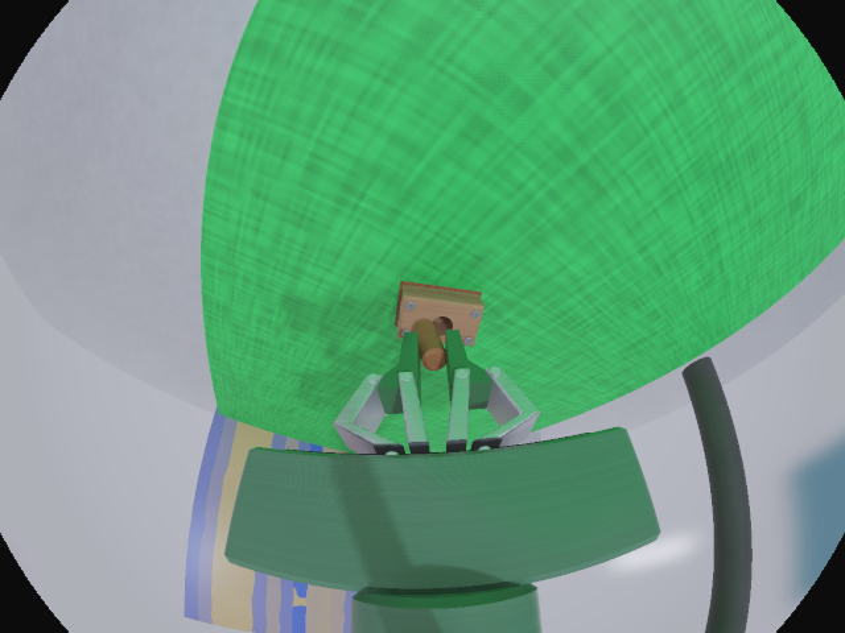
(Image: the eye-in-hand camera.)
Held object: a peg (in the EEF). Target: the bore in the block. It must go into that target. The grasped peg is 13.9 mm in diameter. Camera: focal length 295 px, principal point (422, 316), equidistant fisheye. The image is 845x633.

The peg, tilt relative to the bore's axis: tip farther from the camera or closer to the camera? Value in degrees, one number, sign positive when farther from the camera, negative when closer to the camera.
+2.8

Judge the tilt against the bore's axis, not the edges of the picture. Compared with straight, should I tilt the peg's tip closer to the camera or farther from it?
Closer to the camera.

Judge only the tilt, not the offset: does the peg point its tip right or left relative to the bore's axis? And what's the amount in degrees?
7.0° left

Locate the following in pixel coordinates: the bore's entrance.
(441, 326)

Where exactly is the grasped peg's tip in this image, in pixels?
(423, 327)

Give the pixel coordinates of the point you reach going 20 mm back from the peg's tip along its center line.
(428, 341)

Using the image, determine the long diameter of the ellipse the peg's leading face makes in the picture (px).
15

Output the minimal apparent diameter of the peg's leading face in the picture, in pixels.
14

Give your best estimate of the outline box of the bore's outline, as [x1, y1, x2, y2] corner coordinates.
[430, 316, 452, 335]

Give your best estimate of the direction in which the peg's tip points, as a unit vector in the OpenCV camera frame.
[-0.15, -0.39, 0.91]

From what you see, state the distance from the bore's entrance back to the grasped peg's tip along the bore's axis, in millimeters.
0.8

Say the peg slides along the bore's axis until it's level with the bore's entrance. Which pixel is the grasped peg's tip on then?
(423, 326)

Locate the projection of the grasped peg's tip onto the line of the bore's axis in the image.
(442, 326)

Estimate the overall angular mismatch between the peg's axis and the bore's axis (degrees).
7.5
